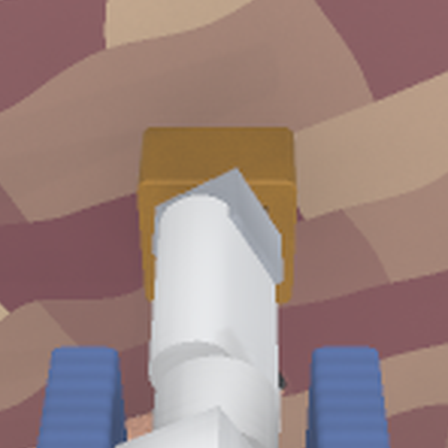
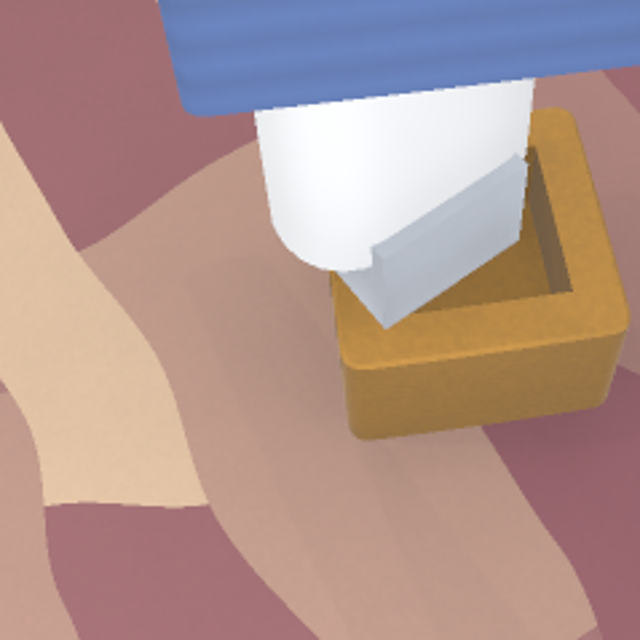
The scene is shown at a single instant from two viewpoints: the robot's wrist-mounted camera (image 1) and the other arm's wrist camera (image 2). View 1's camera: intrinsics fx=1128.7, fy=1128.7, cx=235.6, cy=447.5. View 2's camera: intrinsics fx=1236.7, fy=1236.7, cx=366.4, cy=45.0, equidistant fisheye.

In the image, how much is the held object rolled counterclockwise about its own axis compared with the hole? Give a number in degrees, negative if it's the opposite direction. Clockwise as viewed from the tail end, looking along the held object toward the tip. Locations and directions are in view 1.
29
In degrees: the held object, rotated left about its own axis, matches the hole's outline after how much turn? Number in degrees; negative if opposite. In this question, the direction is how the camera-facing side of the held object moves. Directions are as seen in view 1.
-29
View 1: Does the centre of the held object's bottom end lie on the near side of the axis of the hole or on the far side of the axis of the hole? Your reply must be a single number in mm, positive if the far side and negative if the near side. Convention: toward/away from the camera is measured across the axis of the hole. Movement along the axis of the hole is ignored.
-6.0
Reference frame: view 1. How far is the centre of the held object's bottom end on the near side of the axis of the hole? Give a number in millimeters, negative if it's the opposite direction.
6.0
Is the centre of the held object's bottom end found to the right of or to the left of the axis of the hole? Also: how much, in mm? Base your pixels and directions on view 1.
Right, 0.2 mm
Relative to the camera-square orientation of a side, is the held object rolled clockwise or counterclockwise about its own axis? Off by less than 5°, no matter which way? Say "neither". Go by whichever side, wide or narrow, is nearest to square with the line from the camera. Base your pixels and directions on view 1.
Counterclockwise
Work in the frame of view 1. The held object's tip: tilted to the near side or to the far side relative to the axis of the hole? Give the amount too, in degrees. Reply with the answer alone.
0°
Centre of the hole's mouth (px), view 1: x=217, y=246
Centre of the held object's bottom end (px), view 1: x=219, y=218
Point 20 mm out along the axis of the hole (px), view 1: x=216, y=325
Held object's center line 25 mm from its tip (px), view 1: x=217, y=318
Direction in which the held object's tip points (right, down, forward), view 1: [0.00, -0.75, 0.67]
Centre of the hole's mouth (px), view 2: x=466, y=227
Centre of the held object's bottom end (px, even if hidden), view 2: x=402, y=232
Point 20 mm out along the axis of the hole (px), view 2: x=474, y=92
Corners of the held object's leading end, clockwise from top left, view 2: x=293, y=220, x=416, y=144, x=512, y=243, x=386, y=328
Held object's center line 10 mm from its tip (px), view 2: x=401, y=170
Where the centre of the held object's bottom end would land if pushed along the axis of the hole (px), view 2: x=402, y=233
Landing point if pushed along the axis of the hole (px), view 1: x=219, y=218
